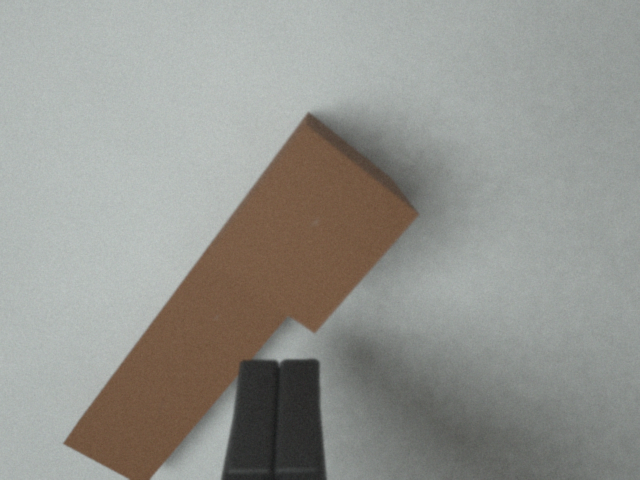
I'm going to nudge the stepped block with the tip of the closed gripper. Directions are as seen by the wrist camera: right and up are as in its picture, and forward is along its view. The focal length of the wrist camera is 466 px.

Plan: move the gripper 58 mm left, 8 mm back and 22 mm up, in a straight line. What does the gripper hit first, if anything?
Nothing

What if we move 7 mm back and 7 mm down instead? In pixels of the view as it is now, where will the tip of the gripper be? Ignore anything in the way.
(280, 420)

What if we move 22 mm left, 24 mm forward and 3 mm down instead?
(220, 369)
